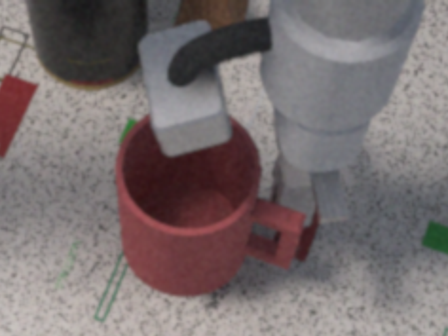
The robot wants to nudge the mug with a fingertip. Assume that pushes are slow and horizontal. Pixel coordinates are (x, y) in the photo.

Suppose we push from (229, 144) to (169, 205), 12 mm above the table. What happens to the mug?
It slides, and turns counterclockwise by about 45° (seen from above).
